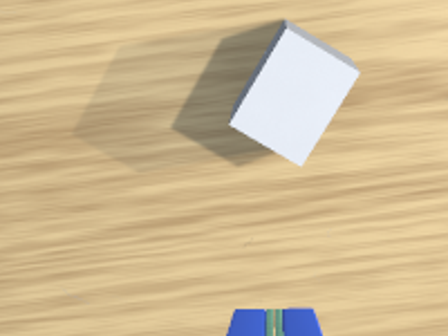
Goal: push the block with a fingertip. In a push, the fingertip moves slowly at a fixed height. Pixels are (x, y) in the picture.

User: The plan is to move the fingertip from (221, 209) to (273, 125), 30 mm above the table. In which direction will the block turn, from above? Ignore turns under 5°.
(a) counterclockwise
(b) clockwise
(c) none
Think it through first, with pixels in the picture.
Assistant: In the picture, it goes mostly up.
The center of mass is at (292, 90). Projected to the push's height, it's at (293, 96).
The push's line passes through the center of mass.
Pushing up, through the center of mass, slides it with almost no turn.
Answer: c
